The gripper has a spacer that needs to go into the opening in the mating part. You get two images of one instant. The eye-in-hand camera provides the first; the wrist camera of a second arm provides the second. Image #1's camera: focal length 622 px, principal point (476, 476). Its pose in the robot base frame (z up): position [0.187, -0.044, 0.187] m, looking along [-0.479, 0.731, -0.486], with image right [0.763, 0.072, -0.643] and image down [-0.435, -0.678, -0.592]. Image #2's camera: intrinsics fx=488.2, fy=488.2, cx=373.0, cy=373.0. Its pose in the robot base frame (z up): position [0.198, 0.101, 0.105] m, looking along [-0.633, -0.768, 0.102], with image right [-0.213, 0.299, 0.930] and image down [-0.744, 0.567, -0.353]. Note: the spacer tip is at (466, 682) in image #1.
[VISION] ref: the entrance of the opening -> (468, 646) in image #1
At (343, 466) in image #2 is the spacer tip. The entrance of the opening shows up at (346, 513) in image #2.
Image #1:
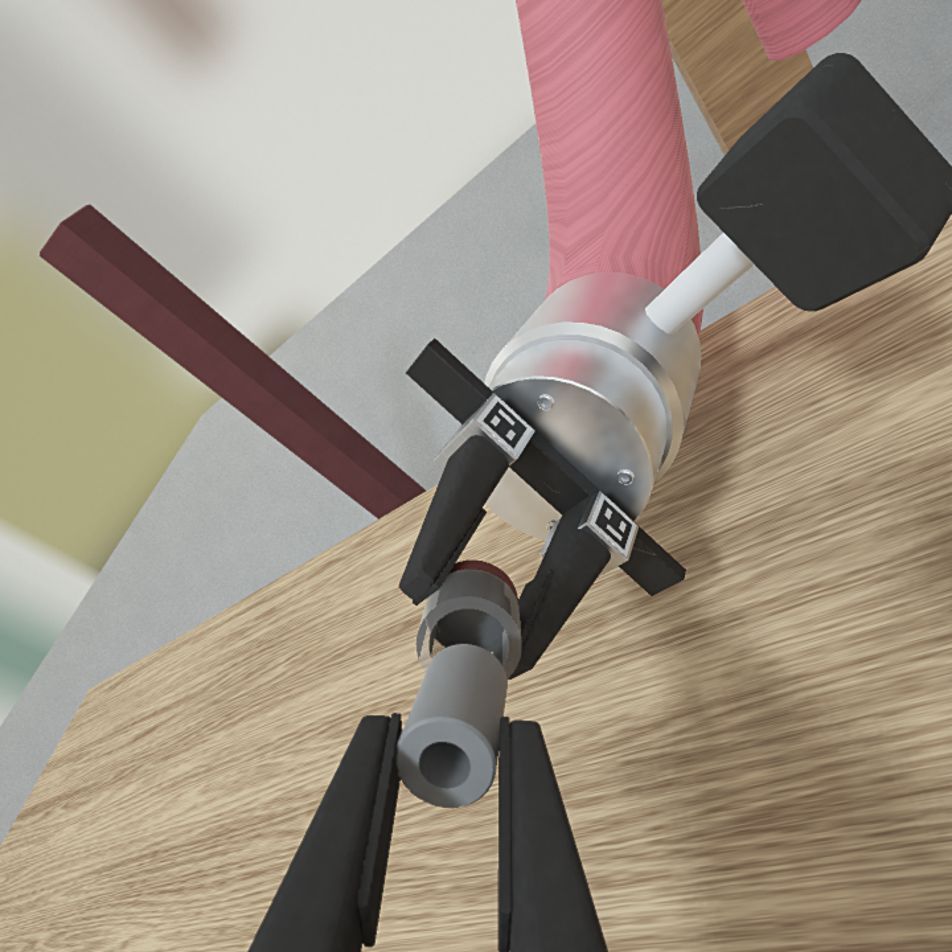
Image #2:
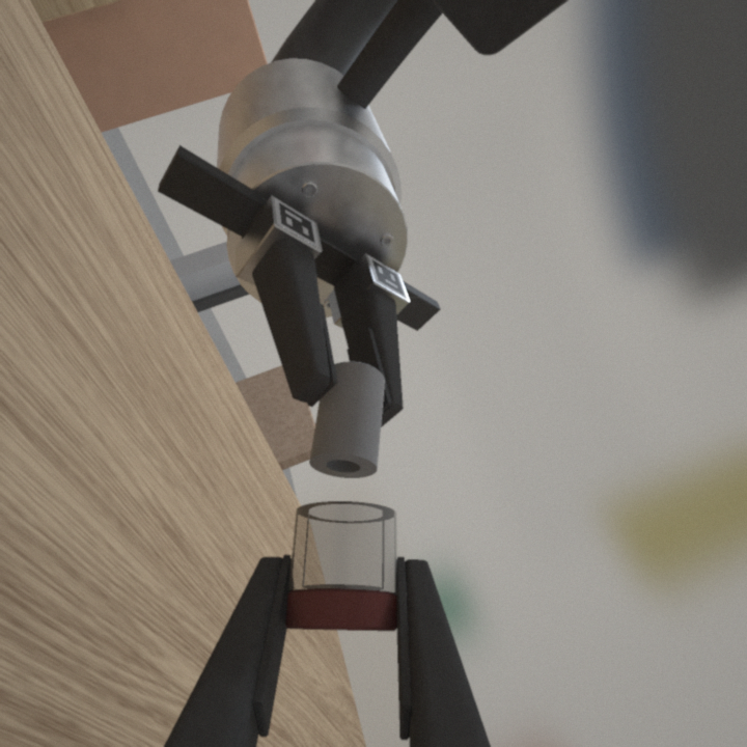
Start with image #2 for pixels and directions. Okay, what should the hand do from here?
Tilt the spacer's rear end 4 degrees left and 3 degrees to the near side, pivoting on its tip. Move the spacer 1 mm right and 2 mm to the near side. Then push it straight in.
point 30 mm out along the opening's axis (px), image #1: (461, 728)
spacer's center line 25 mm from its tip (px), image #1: (445, 762)
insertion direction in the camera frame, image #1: [0.03, -0.21, 0.98]
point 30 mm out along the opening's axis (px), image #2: (351, 396)
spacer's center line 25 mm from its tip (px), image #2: (354, 379)
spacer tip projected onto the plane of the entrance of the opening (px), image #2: (340, 514)
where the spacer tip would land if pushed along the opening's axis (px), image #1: (468, 654)
